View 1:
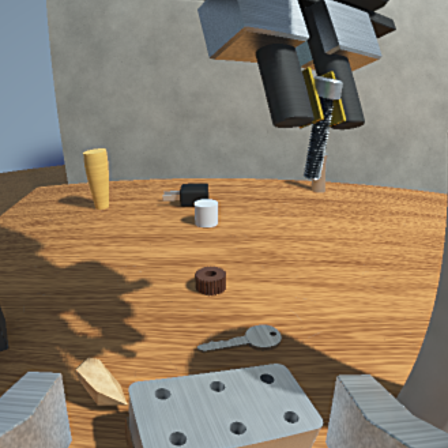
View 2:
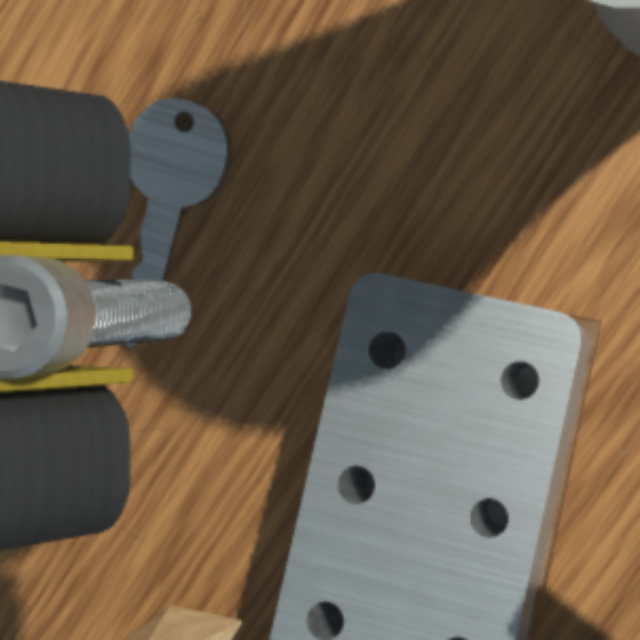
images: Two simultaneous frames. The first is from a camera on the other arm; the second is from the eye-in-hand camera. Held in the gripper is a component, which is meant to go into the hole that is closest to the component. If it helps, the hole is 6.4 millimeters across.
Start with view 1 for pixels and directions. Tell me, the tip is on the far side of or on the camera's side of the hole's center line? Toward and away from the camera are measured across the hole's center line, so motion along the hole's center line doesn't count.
far side

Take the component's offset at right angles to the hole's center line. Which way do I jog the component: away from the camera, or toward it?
toward

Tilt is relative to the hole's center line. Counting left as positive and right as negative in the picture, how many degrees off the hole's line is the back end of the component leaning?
2°

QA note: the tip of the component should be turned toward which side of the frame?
Left

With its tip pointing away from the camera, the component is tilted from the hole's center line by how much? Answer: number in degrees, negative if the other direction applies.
6

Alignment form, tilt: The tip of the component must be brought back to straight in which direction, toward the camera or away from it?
The tip must be brought back 6° toward the camera.

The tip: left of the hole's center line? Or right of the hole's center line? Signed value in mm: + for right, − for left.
-2.3

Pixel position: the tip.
(311, 177)

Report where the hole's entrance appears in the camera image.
(267, 378)

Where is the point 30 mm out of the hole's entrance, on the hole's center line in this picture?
(283, 321)

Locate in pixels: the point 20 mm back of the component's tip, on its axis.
(321, 119)

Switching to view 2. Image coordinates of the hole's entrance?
(387, 350)

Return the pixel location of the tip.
(164, 310)

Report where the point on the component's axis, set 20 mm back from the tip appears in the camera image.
(80, 313)

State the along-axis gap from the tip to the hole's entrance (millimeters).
85.3

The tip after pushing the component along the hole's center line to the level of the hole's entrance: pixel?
(368, 349)

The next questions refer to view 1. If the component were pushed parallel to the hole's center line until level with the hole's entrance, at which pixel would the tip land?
(263, 374)

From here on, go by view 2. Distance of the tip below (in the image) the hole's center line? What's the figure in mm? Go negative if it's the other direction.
-0.2
